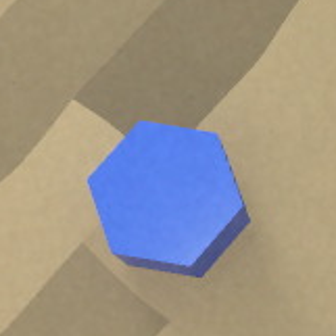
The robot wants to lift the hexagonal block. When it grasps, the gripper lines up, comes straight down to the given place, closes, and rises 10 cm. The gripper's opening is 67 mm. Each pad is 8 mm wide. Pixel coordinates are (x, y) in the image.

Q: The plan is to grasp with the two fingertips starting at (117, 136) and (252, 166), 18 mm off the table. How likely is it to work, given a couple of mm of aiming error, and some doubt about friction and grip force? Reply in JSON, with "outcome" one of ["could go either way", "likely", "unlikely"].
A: {"outcome": "could go either way"}
